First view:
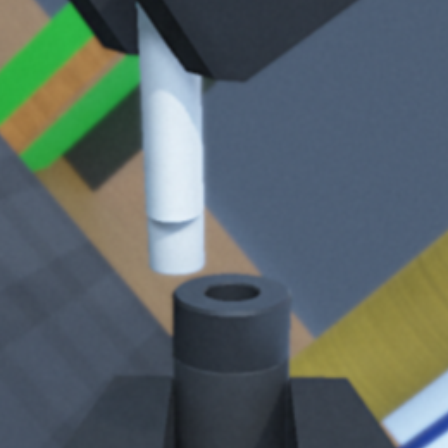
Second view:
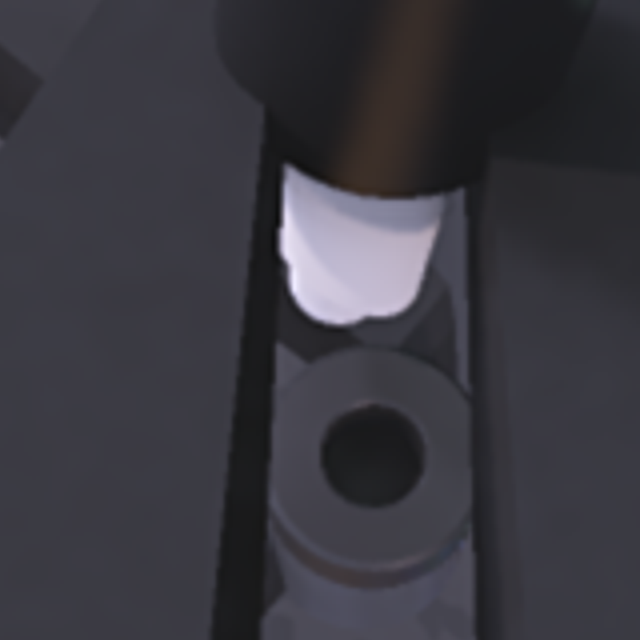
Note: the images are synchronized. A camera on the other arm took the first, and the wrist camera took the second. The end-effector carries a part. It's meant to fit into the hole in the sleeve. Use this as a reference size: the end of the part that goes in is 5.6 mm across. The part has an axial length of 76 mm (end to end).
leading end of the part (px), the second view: (338, 276)
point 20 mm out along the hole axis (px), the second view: (388, 375)
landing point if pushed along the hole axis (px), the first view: (177, 315)
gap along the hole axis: 5.3 mm
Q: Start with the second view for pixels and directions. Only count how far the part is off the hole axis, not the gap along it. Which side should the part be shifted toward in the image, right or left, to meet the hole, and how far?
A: Right, 2.3 mm
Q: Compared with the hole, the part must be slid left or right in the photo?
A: Right
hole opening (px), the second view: (375, 454)
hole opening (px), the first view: (231, 291)
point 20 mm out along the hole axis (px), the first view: (233, 107)
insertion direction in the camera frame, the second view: [-0.04, 0.36, 0.93]
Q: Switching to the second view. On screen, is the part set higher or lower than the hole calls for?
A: higher
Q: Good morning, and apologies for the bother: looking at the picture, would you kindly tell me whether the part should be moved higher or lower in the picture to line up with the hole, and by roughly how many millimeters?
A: Lower, by 9.1 mm
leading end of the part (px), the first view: (176, 266)
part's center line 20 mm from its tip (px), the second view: (361, 173)
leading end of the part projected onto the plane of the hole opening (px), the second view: (336, 300)
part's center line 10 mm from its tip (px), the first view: (173, 169)
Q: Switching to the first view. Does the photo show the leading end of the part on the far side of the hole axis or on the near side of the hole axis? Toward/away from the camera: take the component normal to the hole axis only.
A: near side
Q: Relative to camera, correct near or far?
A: Far
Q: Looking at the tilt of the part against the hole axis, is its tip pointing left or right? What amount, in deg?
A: 1° right
